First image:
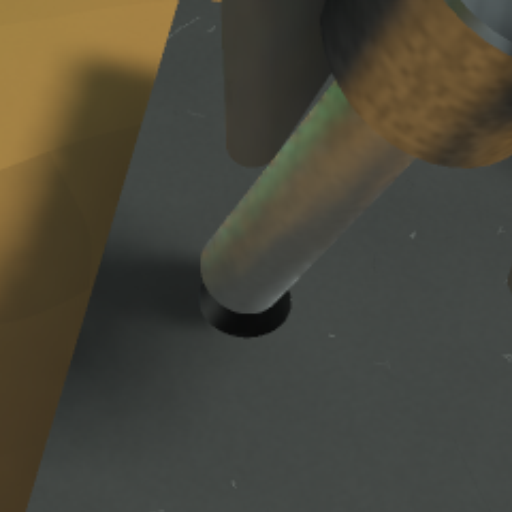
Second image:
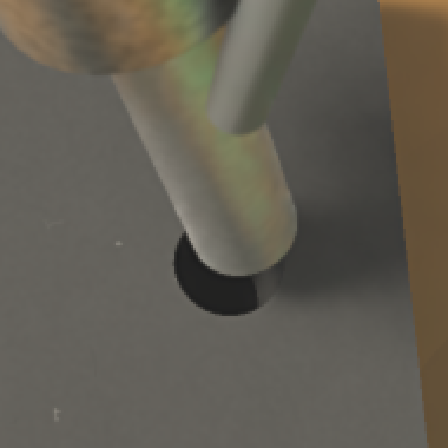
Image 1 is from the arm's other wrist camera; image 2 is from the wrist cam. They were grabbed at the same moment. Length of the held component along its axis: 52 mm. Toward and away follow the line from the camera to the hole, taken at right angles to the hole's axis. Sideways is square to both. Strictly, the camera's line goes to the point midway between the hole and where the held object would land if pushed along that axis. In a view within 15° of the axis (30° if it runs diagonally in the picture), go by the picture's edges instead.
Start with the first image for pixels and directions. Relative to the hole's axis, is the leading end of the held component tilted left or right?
Left
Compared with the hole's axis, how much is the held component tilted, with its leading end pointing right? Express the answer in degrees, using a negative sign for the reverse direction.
-18
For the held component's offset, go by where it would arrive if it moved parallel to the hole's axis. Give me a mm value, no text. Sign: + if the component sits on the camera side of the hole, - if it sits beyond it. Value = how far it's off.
1
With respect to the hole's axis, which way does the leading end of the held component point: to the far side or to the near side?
Far side
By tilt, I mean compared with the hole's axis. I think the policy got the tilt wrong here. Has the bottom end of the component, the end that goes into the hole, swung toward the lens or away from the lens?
away
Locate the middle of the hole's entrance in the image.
(244, 299)
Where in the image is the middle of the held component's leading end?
(242, 271)
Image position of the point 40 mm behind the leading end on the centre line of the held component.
(444, 40)
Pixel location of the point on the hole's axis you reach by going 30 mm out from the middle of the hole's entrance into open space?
(268, 65)
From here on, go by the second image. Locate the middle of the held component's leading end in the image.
(244, 227)
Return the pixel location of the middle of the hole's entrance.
(228, 263)
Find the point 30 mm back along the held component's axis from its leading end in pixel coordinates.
(160, 24)
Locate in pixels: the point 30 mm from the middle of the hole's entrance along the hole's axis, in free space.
(306, 128)
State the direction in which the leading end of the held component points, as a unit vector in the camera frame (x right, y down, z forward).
[0.38, 0.31, 0.87]
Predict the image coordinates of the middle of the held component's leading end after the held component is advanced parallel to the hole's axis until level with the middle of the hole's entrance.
(232, 249)
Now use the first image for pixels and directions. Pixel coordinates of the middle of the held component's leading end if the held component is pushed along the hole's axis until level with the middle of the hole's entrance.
(238, 308)
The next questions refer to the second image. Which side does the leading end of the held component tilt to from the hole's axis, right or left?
Right
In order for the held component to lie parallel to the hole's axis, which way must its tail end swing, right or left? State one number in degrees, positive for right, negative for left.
22
